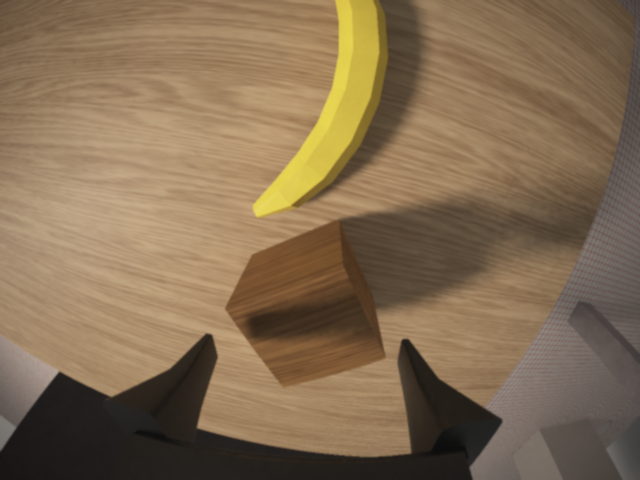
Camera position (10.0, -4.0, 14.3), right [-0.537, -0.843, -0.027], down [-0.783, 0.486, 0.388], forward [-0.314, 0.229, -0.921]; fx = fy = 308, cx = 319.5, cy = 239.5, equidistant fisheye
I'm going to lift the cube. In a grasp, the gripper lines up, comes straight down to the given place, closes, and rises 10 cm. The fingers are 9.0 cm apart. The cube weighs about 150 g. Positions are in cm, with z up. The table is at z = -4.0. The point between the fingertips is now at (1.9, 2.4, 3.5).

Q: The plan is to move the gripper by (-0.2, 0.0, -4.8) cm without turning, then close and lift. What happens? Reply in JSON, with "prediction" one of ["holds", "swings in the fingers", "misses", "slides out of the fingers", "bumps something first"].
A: {"prediction": "holds"}

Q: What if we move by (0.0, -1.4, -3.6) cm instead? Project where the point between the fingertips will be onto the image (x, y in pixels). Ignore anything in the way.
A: (331, 297)

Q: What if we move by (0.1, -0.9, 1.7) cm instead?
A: (318, 370)

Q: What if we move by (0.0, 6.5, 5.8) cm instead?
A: (180, 475)

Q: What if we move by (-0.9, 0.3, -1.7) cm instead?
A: (312, 342)

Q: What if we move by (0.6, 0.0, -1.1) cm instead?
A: (300, 328)

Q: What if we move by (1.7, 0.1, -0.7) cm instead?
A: (284, 318)

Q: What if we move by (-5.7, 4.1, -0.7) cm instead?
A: (302, 419)
